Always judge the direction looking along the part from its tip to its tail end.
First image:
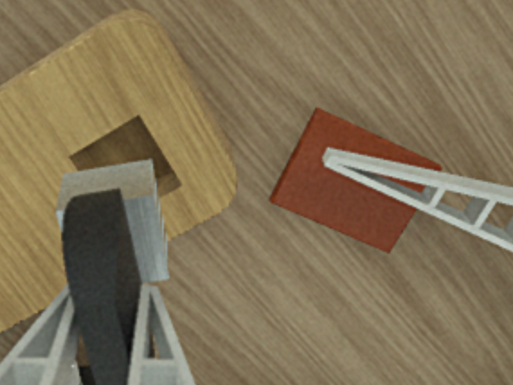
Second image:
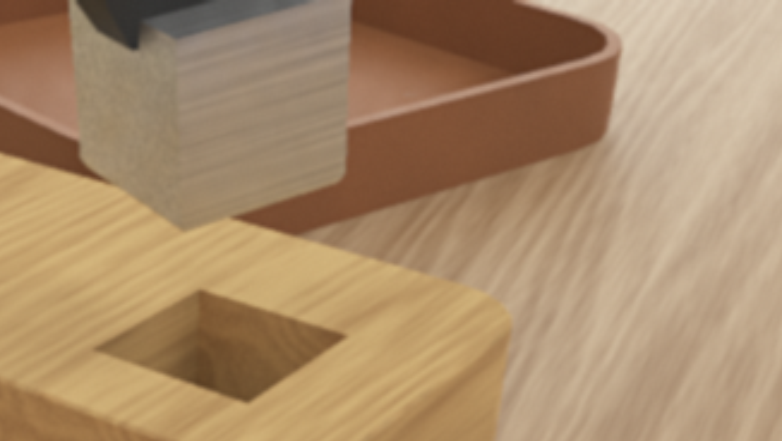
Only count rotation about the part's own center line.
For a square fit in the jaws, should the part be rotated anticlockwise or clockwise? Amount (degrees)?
anticlockwise, 10°
